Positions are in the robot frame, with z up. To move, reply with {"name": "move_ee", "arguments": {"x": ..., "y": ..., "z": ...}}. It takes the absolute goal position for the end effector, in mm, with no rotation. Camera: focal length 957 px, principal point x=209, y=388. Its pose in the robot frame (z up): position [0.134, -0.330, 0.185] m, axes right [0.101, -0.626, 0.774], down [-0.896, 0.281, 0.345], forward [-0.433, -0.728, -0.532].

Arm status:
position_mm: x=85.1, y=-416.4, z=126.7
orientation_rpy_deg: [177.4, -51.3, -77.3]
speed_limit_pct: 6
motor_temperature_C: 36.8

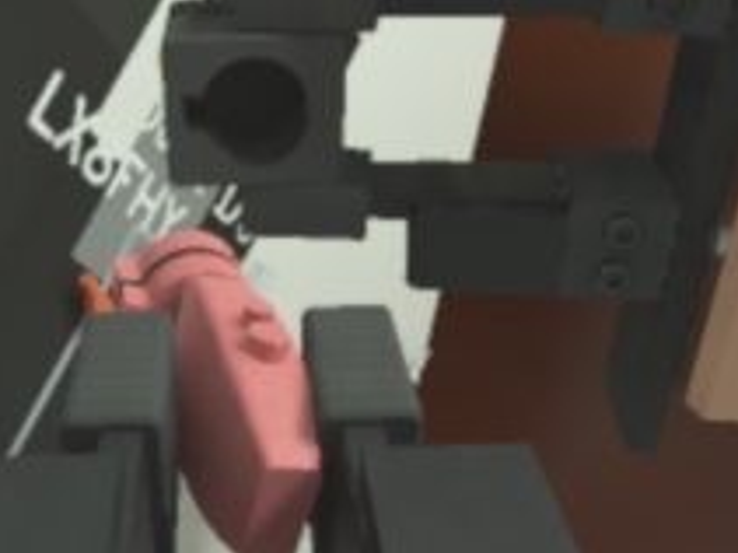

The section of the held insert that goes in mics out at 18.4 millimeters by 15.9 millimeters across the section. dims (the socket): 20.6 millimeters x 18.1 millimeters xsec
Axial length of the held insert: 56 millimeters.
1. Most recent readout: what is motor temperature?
36.8 C
